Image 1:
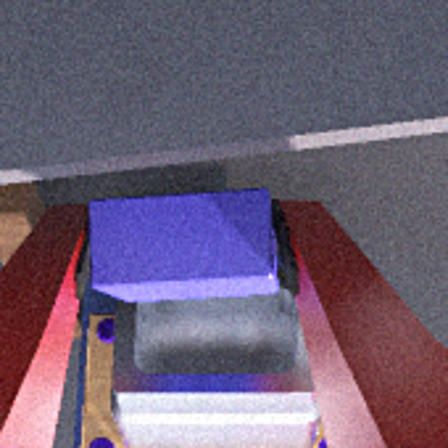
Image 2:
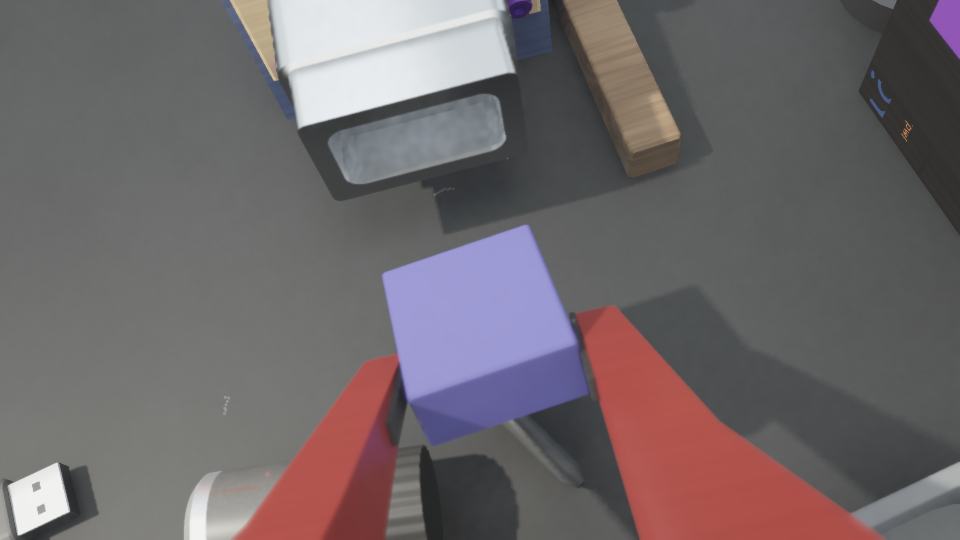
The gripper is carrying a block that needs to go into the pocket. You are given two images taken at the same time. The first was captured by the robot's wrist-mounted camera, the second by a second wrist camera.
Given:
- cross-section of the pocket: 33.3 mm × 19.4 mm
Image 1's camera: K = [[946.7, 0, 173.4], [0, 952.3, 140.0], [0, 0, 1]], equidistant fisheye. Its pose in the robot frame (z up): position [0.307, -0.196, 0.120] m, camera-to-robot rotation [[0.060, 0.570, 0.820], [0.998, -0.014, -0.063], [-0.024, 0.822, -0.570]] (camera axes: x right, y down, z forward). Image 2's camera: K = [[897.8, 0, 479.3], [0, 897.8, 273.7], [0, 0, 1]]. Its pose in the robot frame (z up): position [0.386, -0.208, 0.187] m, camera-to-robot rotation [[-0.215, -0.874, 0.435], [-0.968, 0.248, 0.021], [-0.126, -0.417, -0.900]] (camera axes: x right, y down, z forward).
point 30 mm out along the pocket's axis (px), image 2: [450, 276]
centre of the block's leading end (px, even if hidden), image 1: [199, 260]
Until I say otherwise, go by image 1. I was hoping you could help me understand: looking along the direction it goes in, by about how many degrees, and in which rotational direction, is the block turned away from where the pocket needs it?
2.0° counterclockwise
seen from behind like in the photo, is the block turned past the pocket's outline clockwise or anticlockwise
anticlockwise
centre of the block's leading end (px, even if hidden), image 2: [464, 273]
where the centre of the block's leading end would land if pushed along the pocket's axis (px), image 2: [432, 140]
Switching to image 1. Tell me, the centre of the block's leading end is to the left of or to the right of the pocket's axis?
left
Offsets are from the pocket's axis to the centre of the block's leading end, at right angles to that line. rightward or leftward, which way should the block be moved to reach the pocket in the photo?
rightward
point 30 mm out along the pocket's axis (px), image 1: [212, 263]
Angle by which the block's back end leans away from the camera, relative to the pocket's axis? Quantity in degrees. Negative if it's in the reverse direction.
-21.0
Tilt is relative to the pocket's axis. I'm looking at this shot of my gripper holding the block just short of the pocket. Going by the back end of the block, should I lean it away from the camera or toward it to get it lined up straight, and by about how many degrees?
Away from the camera, 21.0°
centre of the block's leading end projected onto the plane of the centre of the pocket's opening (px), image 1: [204, 327]
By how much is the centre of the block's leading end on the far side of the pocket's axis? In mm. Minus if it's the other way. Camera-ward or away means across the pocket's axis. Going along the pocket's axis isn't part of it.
0.9
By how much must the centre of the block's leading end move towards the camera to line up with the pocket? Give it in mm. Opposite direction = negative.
0.9
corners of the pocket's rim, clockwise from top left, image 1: [137, 288], [295, 286], [298, 373], [133, 374]
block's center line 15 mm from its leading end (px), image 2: [481, 331]
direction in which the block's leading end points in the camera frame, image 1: [0.12, 0.23, 0.96]
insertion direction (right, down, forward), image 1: [0.06, 0.57, 0.82]
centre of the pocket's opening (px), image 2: [419, 141]
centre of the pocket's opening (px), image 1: [216, 330]
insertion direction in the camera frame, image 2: [-0.22, -0.87, 0.43]
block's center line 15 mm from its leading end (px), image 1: [189, 250]
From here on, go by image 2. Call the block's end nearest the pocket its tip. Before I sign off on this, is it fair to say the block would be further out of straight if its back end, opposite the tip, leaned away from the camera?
No
